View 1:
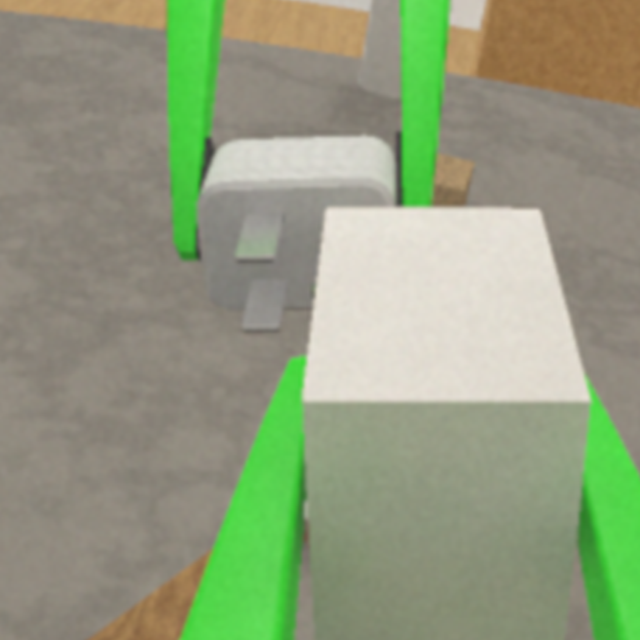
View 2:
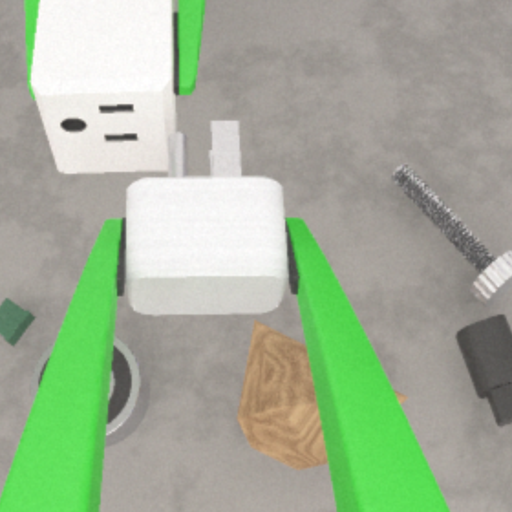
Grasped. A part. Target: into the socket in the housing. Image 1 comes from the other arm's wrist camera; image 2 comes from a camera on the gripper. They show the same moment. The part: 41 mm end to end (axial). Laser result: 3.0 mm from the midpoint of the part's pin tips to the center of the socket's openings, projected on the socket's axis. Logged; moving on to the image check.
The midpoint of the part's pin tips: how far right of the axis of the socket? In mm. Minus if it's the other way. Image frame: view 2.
+25.2
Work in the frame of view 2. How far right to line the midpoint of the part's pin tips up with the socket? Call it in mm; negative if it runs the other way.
-25.2
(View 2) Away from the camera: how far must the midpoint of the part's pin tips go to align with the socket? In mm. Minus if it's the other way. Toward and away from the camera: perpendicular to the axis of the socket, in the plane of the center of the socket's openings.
-0.4
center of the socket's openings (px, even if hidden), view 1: (445, 292)
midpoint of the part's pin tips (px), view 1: (289, 295)
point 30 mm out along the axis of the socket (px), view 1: (439, 217)
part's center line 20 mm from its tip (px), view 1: (297, 243)
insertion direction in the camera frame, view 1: [0.00, 0.52, -0.85]
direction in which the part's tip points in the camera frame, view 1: [0.00, 0.52, -0.85]
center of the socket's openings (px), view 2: (97, 124)
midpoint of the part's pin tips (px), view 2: (202, 136)
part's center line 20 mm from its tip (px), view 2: (204, 209)
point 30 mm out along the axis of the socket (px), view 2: (92, 236)
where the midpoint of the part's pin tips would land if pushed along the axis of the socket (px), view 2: (201, 125)
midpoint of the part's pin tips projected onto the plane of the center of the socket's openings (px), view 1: (287, 303)
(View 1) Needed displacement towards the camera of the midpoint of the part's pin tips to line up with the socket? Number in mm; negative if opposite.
+3.2
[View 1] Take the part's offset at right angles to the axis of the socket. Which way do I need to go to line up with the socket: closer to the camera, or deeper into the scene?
Closer to the camera.
